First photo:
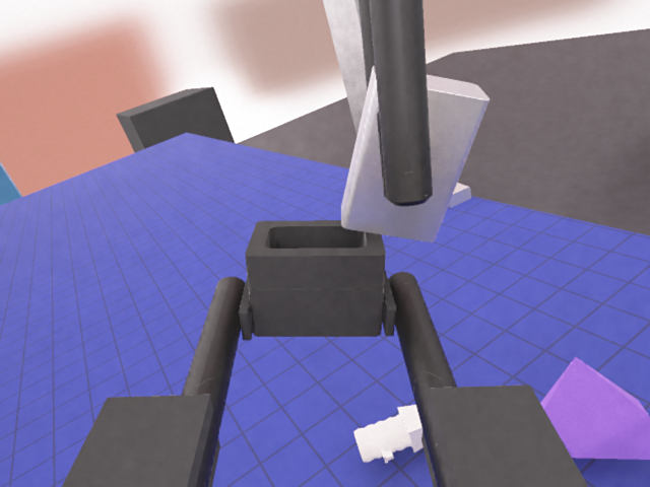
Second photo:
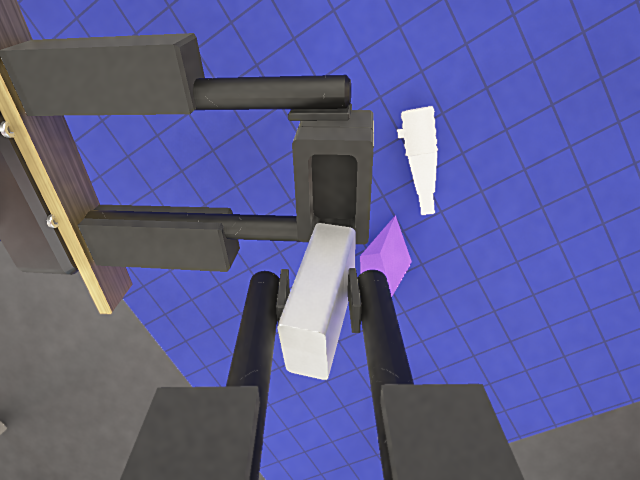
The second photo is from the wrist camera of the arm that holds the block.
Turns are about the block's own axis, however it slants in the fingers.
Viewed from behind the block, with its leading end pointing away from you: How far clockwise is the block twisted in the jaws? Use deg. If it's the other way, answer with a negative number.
-2
